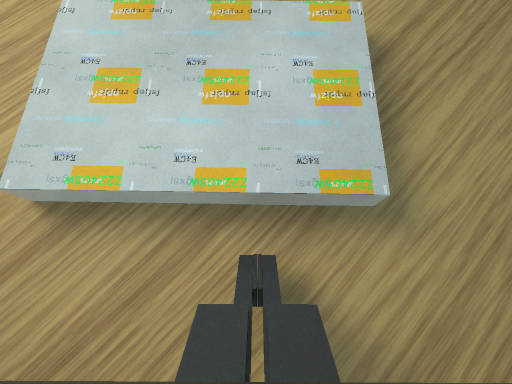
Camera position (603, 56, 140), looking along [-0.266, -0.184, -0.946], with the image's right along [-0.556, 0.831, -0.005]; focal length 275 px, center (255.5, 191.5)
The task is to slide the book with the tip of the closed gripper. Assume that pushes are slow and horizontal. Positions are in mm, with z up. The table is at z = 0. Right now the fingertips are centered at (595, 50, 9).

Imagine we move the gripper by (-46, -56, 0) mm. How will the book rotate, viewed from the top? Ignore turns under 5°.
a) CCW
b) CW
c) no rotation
c

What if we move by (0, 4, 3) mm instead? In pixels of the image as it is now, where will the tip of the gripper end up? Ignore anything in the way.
(265, 267)
